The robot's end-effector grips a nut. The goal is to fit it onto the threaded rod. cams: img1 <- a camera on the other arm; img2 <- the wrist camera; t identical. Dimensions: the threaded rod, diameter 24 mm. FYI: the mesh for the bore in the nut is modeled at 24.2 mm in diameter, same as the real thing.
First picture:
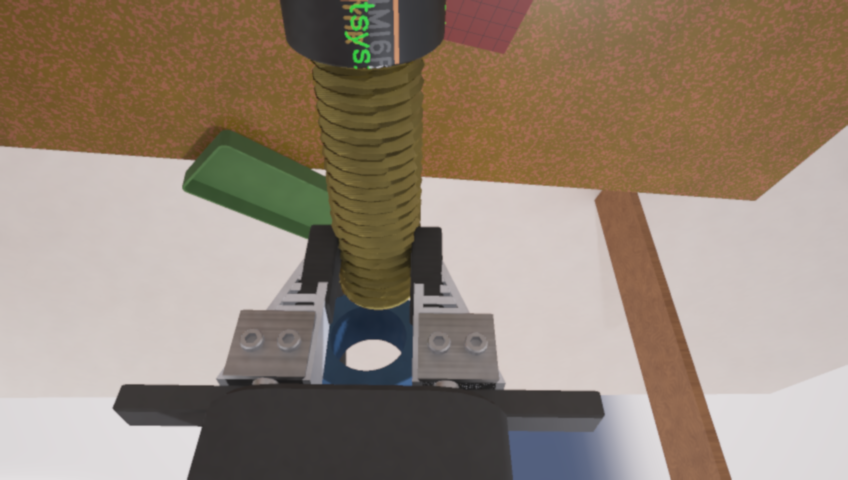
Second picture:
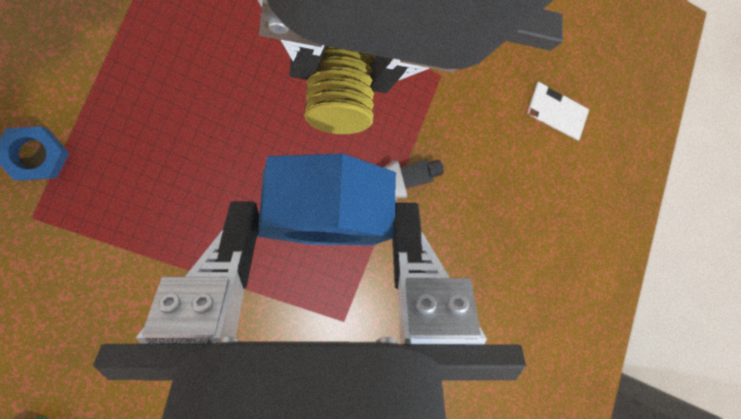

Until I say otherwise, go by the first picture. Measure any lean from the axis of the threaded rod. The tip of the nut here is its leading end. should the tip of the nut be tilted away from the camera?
yes
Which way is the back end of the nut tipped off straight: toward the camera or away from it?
The back end is tipped away from the camera.
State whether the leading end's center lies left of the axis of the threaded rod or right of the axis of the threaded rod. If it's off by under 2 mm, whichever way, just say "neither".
Left
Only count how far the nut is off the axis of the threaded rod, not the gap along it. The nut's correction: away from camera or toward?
Away from the camera.
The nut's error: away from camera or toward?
Toward the camera.
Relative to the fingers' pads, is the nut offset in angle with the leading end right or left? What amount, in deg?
2 degrees right
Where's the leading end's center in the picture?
(368, 336)
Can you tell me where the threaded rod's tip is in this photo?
(380, 280)
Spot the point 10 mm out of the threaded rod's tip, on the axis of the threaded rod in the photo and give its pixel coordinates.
(381, 301)
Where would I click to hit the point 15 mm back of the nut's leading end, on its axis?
(370, 361)
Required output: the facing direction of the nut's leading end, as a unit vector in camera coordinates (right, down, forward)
[0.02, -0.69, -0.72]
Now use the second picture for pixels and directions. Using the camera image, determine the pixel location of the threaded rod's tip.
(338, 121)
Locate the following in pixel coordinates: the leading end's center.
(326, 173)
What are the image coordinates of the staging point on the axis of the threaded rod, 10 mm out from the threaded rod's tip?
(337, 149)
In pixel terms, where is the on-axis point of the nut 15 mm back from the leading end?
(324, 220)
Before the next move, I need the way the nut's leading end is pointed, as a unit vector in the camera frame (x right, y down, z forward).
[0.04, -0.98, 0.20]
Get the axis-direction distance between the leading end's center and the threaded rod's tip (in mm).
20.7
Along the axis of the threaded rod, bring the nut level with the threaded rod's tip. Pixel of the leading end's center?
(330, 113)
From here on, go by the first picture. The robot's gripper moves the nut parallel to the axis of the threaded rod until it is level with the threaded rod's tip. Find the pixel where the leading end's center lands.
(364, 294)
